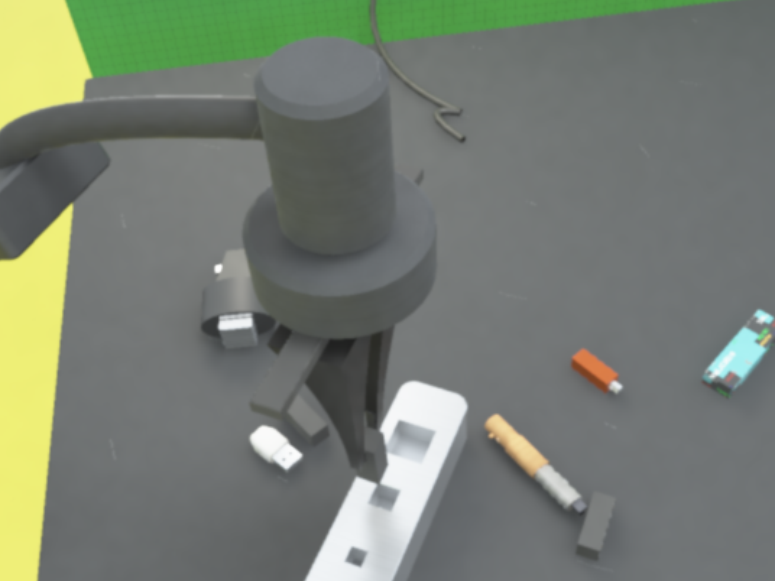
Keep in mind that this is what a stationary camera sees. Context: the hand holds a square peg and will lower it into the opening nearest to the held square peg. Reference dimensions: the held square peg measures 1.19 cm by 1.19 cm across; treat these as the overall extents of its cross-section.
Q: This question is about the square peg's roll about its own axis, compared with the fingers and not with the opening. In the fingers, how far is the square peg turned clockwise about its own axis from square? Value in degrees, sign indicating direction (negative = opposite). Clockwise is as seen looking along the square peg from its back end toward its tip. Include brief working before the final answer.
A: Across its tip, its midline runs from [362, 467] to [384, 475]
Square in the fingers, that would run from [362, 467] to [384, 475]
So it's rolled about 0°
Answer: 0
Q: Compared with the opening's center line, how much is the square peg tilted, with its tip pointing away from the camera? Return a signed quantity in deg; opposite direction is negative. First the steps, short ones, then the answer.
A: Tip at [373, 471]
30 mm back along its center line: [367, 441]
If it were straight, that would be at [368, 438]
The difference has a component of 2.8 px closer to the camera
At about 1.8 px/mm, that's 2.8 / 1.8 = 1.6 mm
Its back end leans asin(1.6 / 30) = 3° that way, so its tip points farther from the camera
Answer: 3
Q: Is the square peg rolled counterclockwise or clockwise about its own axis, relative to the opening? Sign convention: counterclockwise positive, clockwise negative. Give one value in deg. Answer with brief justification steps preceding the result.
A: Across its tip, its midline runs from [362, 467] to [384, 475]
Matched to the opening, that would run from [362, 467] to [384, 475]
So it's rolled about 0°
Answer: 0
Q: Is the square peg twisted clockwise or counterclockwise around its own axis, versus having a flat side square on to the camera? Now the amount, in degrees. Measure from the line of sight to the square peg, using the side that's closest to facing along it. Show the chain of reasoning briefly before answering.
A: Across its tip, its midline runs from [362, 467] to [384, 475]
Square to the camera, that would run from [361, 473] to [384, 469]
So it's rolled about 32° clockwise
Answer: clockwise, 32°
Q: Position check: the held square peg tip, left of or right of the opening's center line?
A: left
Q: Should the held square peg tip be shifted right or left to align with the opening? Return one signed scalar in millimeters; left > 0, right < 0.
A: -3.9
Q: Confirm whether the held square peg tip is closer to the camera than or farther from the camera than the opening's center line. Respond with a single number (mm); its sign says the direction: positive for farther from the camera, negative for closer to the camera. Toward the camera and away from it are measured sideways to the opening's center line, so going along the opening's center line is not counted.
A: 3.4
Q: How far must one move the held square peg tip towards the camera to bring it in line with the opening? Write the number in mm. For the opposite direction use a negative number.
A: 3.4
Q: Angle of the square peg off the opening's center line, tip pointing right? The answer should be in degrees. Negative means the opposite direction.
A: 1
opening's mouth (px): [384, 496]
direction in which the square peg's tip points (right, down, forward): [0.04, 0.60, 0.80]
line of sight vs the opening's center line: 29°
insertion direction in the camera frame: [0.02, 0.64, 0.77]
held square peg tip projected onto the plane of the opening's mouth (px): [375, 491]
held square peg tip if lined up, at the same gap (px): [381, 476]
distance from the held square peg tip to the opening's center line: 5.2 mm
